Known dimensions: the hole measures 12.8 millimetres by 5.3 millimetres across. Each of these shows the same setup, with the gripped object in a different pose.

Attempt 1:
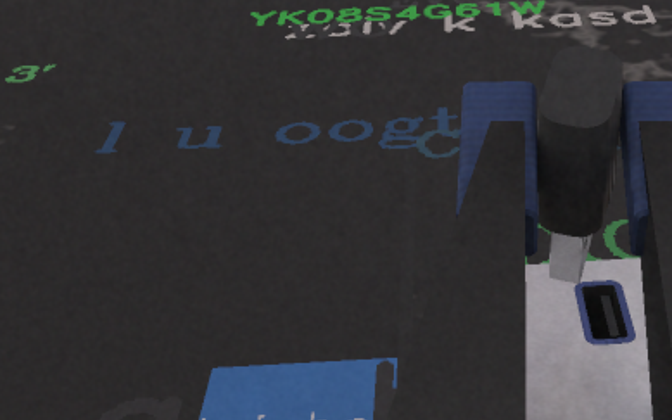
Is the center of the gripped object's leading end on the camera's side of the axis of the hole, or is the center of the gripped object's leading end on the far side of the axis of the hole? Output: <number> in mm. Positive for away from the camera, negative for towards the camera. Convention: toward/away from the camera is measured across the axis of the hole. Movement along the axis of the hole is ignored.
-2.0
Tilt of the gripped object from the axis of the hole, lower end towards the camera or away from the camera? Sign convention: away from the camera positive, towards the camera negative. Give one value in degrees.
+17
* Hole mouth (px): [604, 311]
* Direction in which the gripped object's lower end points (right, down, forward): [0.01, 0.72, 0.69]

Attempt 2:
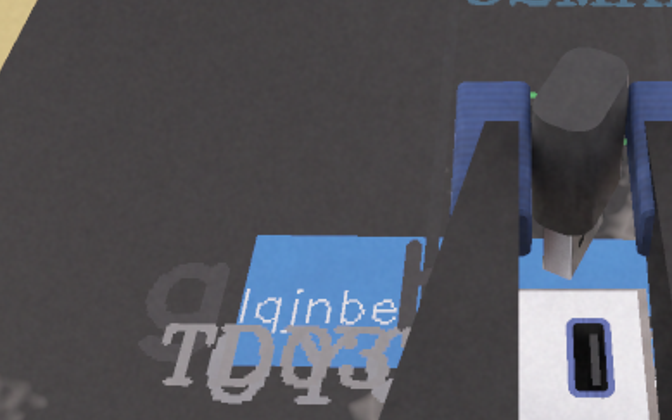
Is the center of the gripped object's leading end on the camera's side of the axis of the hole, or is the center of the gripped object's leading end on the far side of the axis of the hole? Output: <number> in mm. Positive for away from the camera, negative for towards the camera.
0.0
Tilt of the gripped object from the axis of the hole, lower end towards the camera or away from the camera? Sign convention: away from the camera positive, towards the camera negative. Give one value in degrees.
+2
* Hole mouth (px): [589, 356]
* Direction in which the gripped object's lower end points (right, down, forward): [0.02, 0.69, 0.72]

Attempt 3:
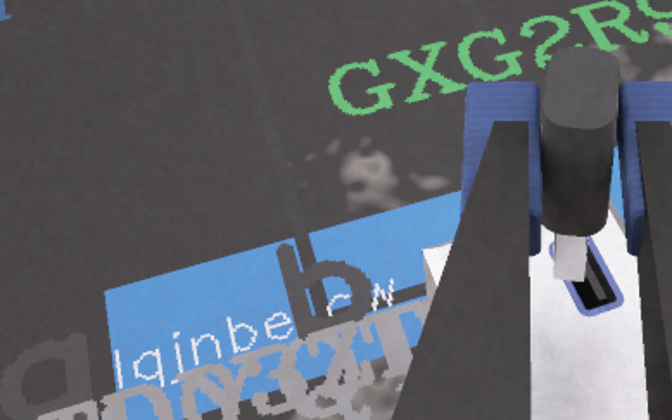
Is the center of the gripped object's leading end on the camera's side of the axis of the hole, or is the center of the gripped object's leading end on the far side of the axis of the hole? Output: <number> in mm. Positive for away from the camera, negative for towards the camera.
-3.9
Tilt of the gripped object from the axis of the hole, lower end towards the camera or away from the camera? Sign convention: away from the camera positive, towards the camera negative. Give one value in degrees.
0
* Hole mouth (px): [585, 273]
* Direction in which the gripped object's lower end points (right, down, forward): [0.01, 0.71, 0.70]

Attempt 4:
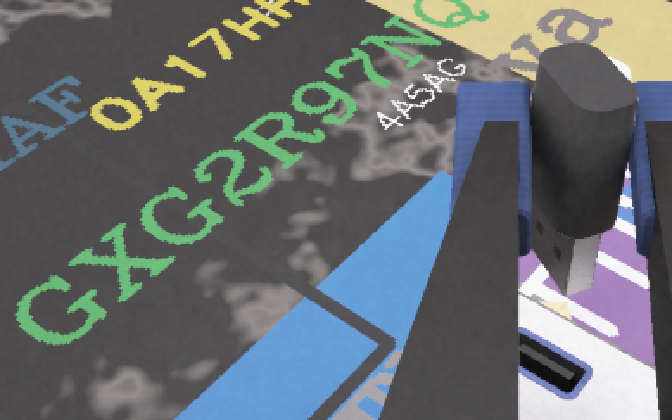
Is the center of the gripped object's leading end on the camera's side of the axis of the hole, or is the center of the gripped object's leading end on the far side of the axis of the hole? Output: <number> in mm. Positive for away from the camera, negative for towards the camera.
+1.6
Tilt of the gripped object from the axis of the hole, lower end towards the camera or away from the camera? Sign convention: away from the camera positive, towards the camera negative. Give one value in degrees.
-5
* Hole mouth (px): [543, 362]
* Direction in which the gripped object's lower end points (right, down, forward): [-0.08, 0.81, 0.59]

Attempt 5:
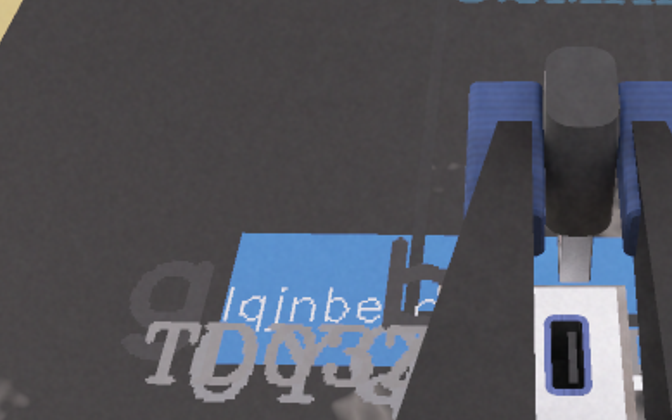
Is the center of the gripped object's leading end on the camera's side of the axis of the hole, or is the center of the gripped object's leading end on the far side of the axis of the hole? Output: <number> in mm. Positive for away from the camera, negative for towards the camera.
0.0
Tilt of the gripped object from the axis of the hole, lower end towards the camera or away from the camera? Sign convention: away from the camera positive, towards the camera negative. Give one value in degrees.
0
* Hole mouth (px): [567, 354]
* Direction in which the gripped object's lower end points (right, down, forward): [0.01, 0.72, 0.69]

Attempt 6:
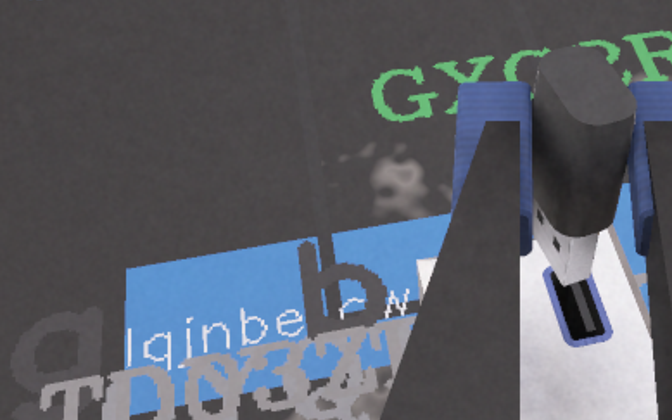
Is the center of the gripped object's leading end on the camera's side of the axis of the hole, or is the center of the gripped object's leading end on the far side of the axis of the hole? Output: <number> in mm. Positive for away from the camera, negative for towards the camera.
+0.7
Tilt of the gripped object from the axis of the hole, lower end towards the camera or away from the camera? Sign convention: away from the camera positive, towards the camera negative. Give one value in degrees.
-1
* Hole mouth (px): [576, 302]
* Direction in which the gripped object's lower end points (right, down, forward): [-0.08, 0.73, 0.67]

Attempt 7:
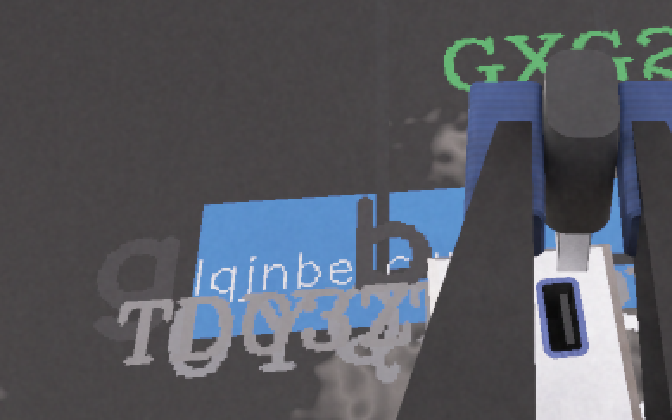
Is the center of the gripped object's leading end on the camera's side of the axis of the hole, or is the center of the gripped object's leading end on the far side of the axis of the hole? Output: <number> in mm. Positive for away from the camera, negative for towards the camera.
-2.7
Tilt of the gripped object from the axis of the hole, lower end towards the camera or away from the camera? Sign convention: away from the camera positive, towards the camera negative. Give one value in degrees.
+1
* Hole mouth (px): [561, 316]
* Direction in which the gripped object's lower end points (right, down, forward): [0.00, 0.66, 0.76]

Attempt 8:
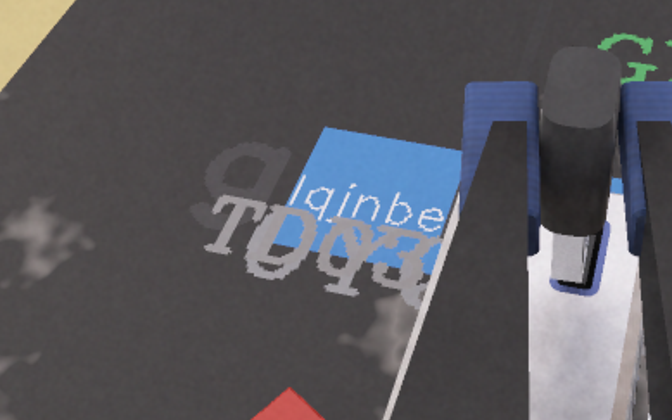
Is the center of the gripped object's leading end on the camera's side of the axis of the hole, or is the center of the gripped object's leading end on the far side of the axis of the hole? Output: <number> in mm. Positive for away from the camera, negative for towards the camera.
-5.3
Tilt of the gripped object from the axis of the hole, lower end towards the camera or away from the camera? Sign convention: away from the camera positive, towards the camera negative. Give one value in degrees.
0
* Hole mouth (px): [581, 254]
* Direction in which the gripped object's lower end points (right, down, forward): [0.00, 0.72, 0.70]
